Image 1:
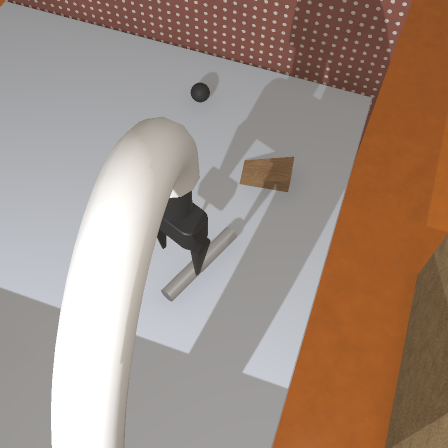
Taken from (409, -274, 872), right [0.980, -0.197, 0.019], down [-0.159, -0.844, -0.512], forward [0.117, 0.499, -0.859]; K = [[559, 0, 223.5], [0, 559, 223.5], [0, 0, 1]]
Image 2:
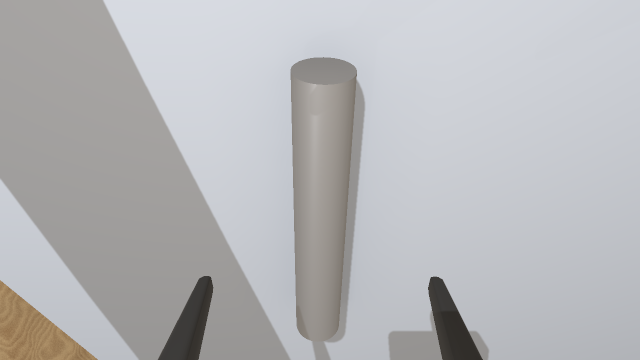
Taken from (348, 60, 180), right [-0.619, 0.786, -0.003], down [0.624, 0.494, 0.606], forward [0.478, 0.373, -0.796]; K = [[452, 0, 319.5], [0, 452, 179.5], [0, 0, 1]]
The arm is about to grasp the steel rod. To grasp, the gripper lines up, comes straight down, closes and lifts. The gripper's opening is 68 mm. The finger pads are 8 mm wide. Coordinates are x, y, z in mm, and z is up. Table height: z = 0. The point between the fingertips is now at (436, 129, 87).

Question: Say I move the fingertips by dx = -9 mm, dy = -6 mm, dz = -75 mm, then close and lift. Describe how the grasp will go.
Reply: It swings in the fingers, since they grip too far from its center of mass.

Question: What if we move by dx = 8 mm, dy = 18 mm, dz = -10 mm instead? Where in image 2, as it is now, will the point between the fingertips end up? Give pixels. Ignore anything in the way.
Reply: (345, 294)

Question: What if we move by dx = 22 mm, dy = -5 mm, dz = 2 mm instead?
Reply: (267, 316)

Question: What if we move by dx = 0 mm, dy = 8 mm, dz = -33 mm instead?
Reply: (337, 223)

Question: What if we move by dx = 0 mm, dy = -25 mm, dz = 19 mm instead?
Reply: (244, 300)
